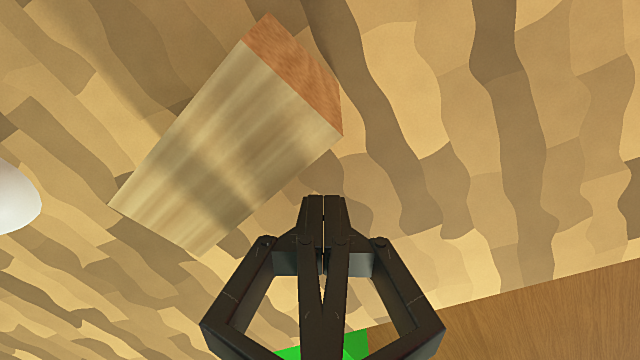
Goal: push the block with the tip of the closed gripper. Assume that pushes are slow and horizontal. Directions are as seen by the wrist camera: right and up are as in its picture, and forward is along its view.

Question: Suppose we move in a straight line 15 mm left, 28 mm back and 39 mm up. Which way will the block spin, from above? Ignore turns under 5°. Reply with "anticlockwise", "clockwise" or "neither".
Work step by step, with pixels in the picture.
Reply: The push goes from (323, 208) to (286, 112).
In the picture, it goes mostly up.
The center of mass is at (232, 139).
The push's line passes right of the center of mass.
Pushing up, right of the center of mass, turns it counterclockwise.
Answer: anticlockwise
